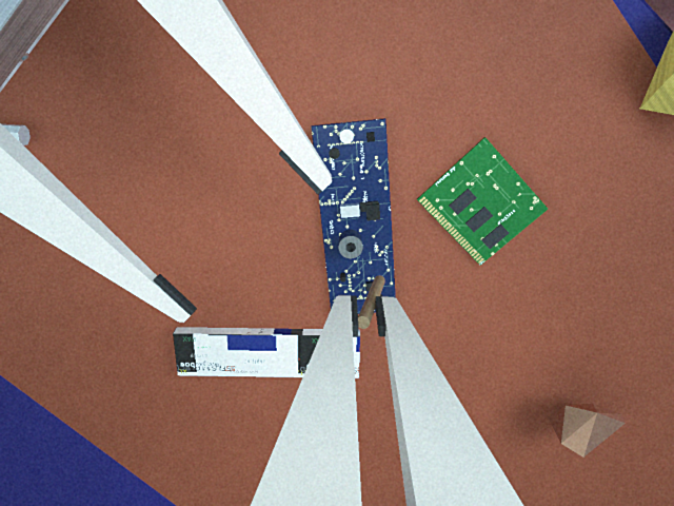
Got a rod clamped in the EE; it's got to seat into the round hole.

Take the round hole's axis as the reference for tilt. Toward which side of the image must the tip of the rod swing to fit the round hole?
Left
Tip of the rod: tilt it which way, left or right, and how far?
11.4° to the left
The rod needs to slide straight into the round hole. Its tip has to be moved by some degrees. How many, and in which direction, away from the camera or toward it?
6.4 degrees, toward the camera.
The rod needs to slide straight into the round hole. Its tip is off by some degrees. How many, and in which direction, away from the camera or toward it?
6.4 degrees, away from the camera.
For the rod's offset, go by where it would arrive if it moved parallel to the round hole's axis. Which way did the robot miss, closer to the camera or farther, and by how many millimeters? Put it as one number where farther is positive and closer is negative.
+2.0 mm
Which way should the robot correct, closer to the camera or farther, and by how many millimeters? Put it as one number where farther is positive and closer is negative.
-2.0 mm
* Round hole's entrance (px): (350, 247)
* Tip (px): (379, 280)
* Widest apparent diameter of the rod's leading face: 11 px
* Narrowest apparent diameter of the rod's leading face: 10 px
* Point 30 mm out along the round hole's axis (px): (352, 269)
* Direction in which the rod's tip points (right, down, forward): [0.22, -0.28, 0.93]
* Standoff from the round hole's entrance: 42.7 mm
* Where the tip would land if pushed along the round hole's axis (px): (373, 247)
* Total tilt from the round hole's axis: 13.1°
